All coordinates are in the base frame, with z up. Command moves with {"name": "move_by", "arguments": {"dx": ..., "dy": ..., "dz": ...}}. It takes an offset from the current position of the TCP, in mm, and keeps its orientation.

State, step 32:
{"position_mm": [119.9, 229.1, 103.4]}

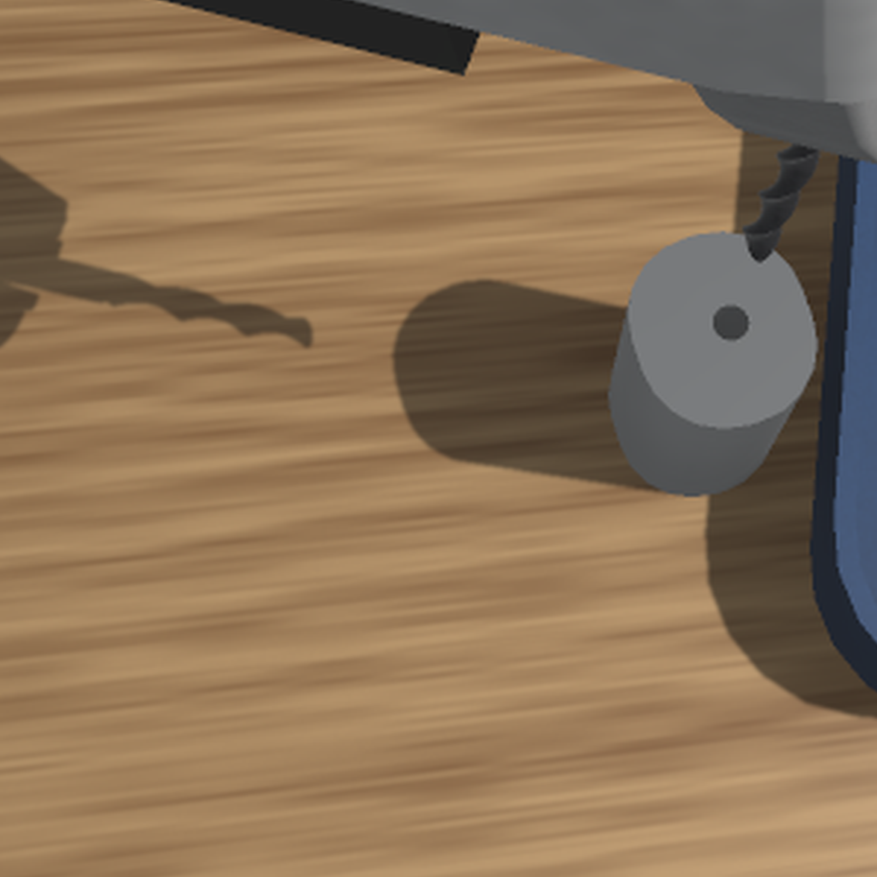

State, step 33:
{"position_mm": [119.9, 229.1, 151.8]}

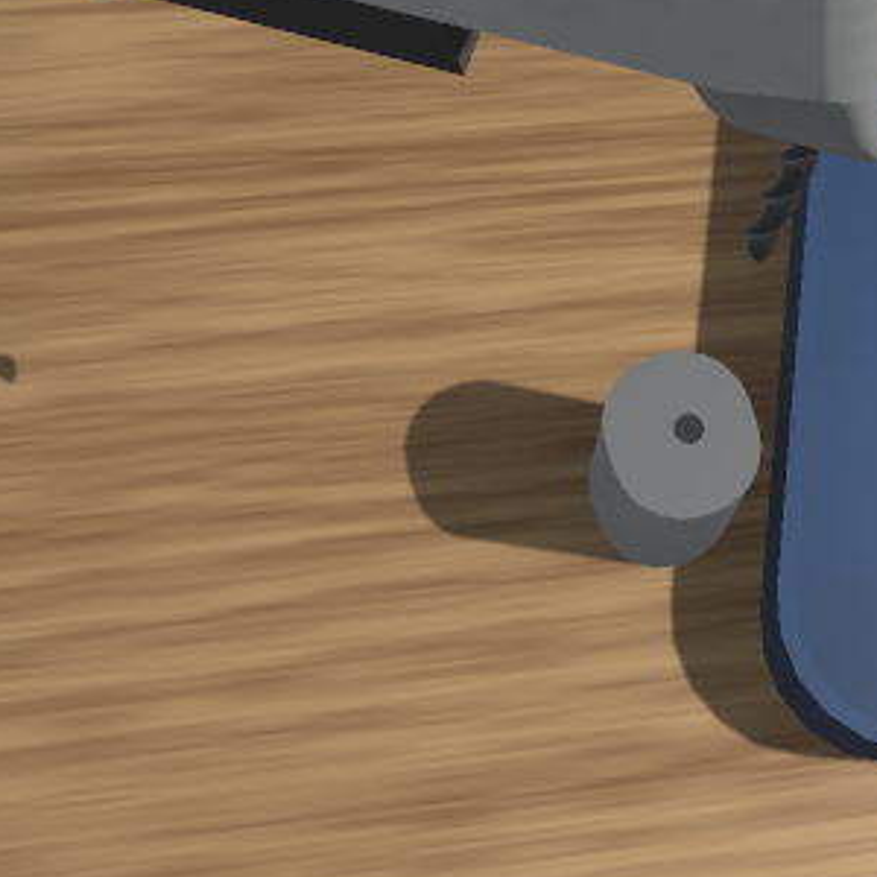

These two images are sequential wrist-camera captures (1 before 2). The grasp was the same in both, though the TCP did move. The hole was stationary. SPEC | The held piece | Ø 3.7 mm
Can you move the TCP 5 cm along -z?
{"name": "move_by", "arguments": {"dx": 0.0, "dy": 0.0, "dz": -50.0}}
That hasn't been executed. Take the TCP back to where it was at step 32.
{"name": "move_by", "arguments": {"dx": 0.0, "dy": 0.0, "dz": -48.4}}
